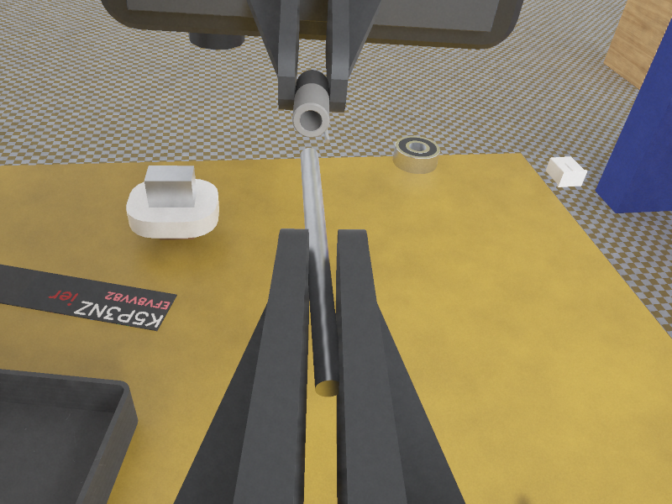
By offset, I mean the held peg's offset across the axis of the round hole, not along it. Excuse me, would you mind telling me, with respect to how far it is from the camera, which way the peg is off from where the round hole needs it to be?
Too near the camera
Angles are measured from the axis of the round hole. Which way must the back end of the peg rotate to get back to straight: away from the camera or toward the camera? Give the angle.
Toward the camera, 3°
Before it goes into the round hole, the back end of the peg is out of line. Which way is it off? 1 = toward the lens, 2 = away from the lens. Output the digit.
2
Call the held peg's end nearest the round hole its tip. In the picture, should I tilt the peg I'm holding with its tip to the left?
No
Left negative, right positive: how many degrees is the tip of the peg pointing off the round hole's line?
-4°
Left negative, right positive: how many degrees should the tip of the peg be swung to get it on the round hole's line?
4°
